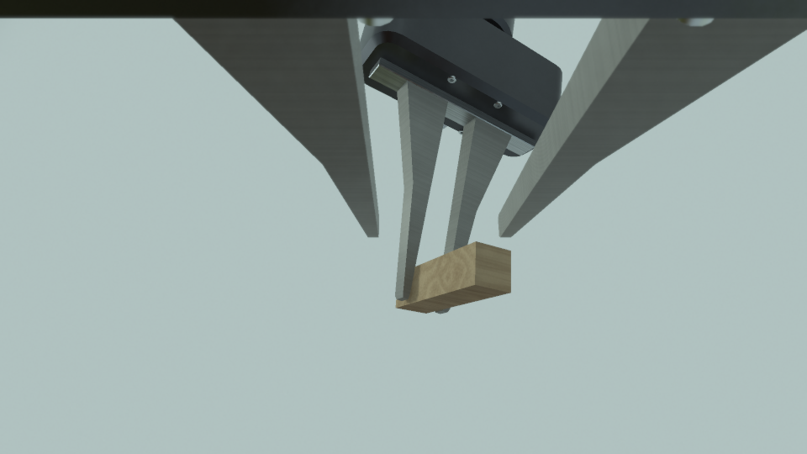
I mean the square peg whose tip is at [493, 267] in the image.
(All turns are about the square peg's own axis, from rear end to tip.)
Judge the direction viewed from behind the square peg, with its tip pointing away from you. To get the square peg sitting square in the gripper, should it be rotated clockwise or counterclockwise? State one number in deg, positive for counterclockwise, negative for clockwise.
7
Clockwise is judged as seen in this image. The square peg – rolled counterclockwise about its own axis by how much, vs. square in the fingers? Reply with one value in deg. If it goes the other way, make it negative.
7
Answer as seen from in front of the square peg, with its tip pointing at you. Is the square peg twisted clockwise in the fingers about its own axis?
no
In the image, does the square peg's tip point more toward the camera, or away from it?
toward
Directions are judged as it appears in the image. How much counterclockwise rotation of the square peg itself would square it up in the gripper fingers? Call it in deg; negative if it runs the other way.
-7
